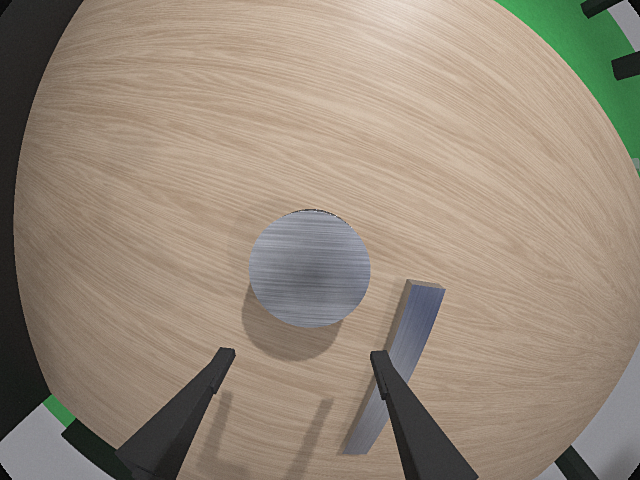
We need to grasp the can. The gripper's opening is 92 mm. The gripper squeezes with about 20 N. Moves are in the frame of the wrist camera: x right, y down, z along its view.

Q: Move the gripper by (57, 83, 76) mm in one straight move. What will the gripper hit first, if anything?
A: The steel bar
